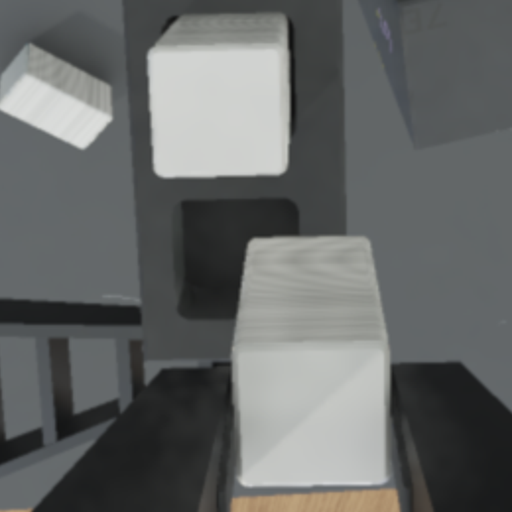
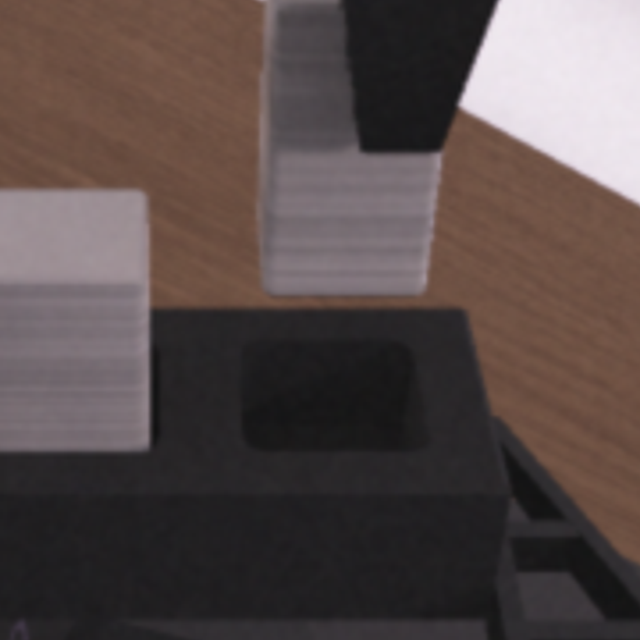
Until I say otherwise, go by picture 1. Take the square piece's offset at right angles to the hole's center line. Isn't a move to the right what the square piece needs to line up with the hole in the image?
No

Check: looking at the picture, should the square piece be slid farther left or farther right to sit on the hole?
Farther left

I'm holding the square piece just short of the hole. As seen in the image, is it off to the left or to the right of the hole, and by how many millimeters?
To the right, 9.3 mm
